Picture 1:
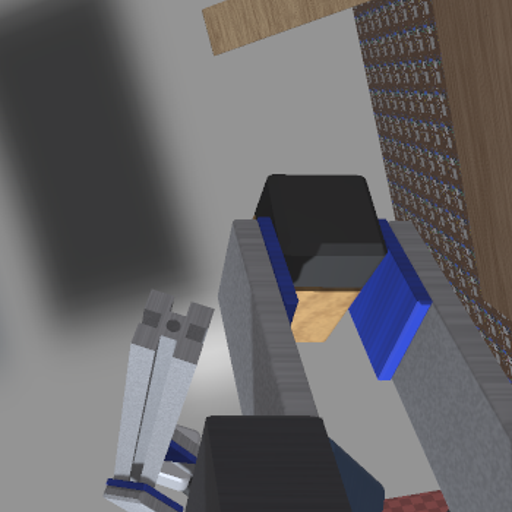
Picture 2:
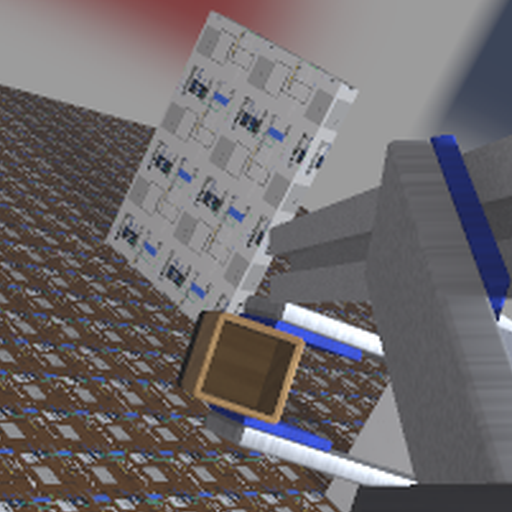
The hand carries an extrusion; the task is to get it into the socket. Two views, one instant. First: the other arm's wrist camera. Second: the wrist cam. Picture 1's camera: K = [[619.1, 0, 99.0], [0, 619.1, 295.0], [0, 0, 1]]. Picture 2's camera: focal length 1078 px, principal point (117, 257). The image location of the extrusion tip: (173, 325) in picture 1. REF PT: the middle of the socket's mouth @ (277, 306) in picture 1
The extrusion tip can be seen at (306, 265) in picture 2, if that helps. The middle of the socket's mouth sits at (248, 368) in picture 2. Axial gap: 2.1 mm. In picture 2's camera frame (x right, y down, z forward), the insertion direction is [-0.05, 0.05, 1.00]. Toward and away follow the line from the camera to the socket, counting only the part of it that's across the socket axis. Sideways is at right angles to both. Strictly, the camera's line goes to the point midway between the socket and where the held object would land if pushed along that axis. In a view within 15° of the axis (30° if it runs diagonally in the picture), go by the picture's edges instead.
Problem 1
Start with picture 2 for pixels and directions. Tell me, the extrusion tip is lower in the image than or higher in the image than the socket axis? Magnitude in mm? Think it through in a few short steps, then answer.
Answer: Tip at (306, 265), socket at (248, 368)
Gap along the axis ≈ 2.1 mm
Pushed straight in, it lands at (303, 265)
Its miss has a component of 102.5 px up in the image
Scale that way ≈ 4.93 px/mm
Offset = 102.5 / 4.93 = 20.8 mm
Final answer: 20.8 mm higher
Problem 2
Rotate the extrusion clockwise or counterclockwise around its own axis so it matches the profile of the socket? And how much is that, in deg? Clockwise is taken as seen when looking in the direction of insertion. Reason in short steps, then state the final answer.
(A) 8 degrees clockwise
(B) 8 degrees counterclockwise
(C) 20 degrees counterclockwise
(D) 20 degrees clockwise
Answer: Across its tip, its midline runs from (304, 228) to (307, 302)
Matched to the socket, that would run from (317, 230) to (294, 300)
So it's rolled about 20° counterclockwise
Final answer: D
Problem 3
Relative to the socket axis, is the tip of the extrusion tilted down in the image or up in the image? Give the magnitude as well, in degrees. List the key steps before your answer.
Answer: Tip at (306, 265)
50 mm back along its center line: (377, 252)
If it were straight, that would be at (377, 252)
The difference has a component of 0.0 px up in the image
At about 6.42 px/mm, that's 0.0 / 6.42 = 0.0 mm
Its tail end leans asin(0.0 / 50) = 0° that way
Final answer: 0 degrees
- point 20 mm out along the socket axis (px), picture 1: (257, 346)
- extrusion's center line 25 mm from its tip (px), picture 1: (162, 372)
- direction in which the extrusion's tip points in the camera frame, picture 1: [0.02, -0.53, -0.85]
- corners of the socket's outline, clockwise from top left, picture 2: (224, 319), (297, 344), (272, 417), (200, 392)
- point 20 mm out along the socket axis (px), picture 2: (267, 374)
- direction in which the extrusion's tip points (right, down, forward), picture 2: [-0.05, 0.05, 1.00]
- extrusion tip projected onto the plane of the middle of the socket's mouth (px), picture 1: (174, 321)
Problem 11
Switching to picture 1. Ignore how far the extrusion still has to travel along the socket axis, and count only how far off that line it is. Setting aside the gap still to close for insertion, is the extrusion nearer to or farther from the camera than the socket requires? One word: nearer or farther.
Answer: nearer
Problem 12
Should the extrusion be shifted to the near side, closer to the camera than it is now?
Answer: No
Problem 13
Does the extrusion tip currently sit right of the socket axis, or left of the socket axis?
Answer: left
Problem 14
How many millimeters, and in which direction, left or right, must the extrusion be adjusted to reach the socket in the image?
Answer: 19.8 mm, right
